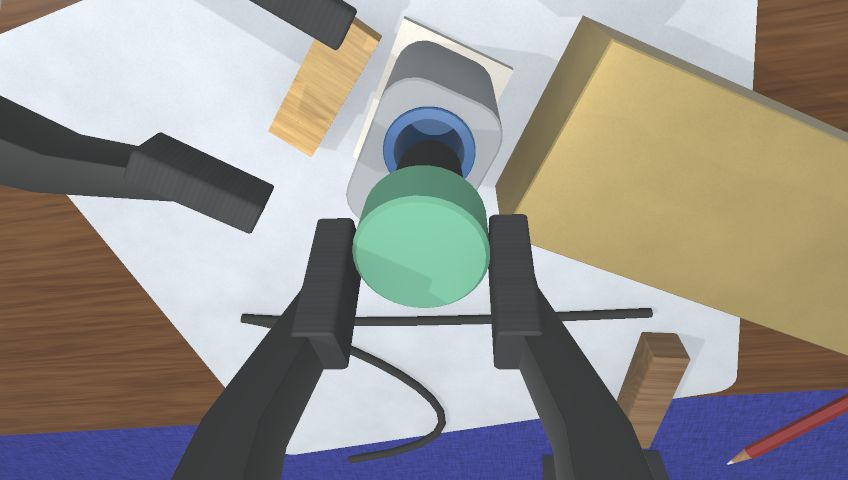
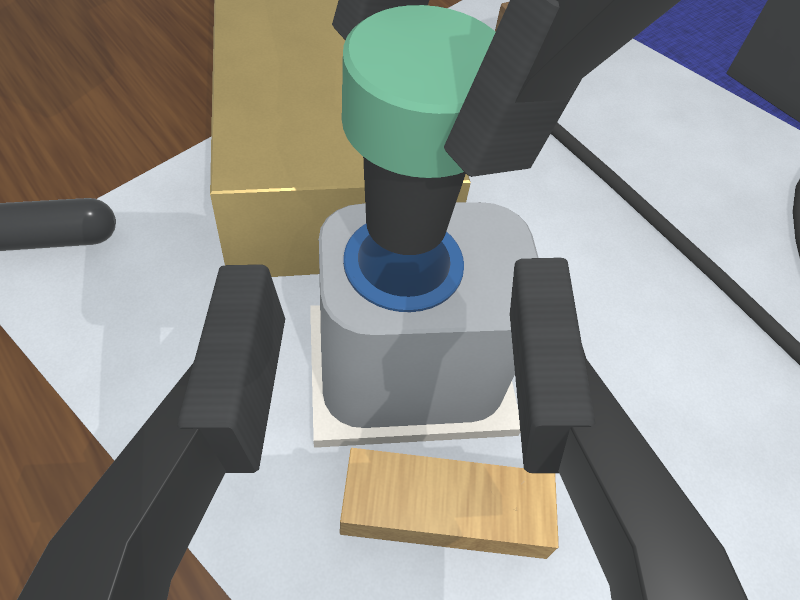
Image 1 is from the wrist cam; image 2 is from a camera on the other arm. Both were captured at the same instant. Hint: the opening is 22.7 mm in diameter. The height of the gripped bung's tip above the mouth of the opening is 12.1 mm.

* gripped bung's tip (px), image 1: (429, 169)
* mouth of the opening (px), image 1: (428, 153)
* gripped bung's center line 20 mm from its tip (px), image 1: (426, 202)
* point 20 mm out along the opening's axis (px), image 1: (425, 182)
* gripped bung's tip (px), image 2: (406, 223)
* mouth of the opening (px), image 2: (404, 258)
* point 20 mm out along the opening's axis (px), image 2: (412, 201)
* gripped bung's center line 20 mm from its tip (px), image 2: (415, 158)
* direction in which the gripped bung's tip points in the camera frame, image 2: [-0.09, 0.57, 0.81]
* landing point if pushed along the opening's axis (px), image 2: (401, 256)
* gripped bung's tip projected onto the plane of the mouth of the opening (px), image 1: (431, 153)
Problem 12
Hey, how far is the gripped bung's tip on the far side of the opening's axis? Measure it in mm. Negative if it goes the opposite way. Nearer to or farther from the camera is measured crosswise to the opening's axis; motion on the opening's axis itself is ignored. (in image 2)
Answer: 0.6
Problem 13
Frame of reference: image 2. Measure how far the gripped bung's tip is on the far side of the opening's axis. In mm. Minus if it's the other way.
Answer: 0.6
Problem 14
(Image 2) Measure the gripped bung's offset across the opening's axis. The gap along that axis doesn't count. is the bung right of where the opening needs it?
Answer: no
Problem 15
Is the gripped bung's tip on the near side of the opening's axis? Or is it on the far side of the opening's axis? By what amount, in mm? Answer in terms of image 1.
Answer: near side, 0.3 mm
